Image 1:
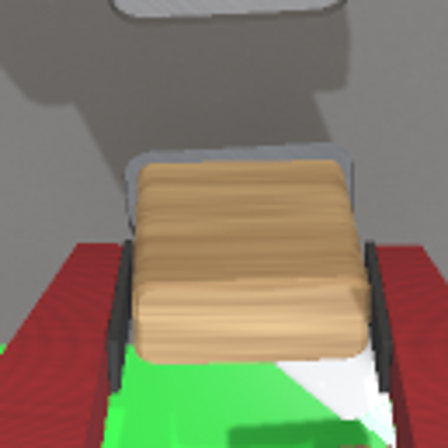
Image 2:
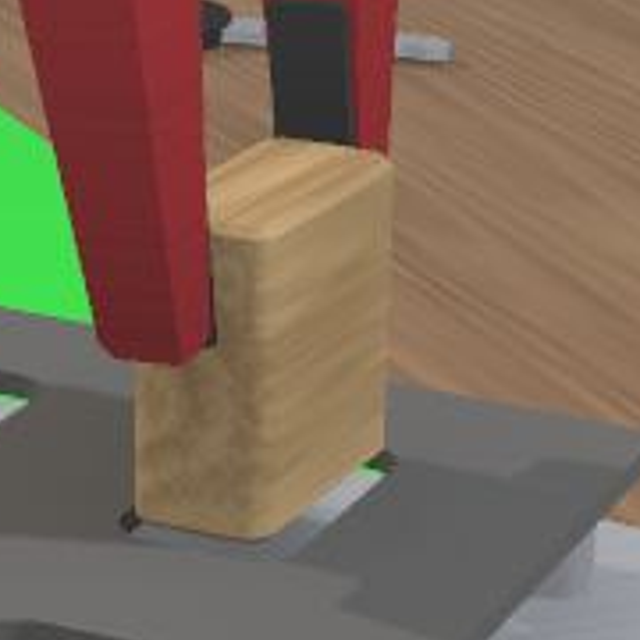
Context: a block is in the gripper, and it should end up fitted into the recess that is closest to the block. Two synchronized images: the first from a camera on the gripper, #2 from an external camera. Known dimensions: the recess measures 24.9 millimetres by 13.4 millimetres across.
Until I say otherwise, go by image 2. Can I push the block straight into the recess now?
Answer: No. Roll the block 2 degrees anticlockwise, as seen from its tail end. Then slide it straight in.
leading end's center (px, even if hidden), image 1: x=240, y=198
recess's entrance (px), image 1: x=240, y=196
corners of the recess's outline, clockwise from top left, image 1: x=121, y=152, x=353, y=139, x=354, y=235, x=131, y=247
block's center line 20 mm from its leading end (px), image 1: x=250, y=308
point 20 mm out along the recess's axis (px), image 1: x=250, y=310
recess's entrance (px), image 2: x=261, y=490
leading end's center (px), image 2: x=261, y=486
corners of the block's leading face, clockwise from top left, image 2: x=136, y=522, x=266, y=430, x=380, y=451, x=257, y=546
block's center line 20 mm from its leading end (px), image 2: x=268, y=220
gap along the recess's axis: 0.3 mm
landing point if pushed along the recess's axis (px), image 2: x=261, y=490
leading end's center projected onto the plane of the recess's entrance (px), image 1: x=240, y=196
